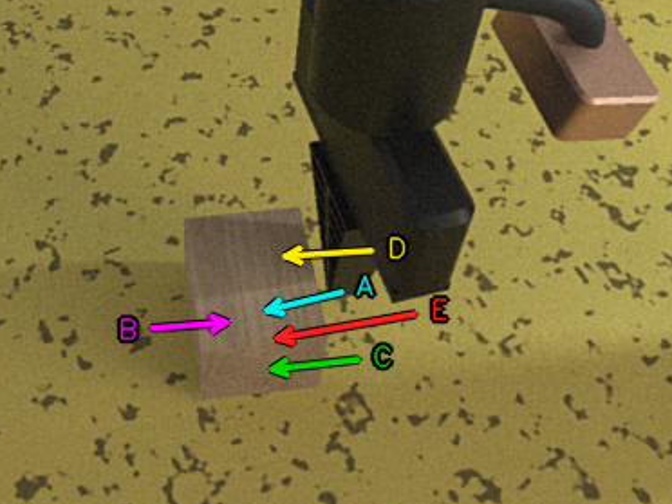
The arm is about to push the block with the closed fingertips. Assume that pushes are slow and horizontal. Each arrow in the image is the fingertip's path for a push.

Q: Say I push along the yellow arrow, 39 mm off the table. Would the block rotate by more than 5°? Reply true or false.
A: true
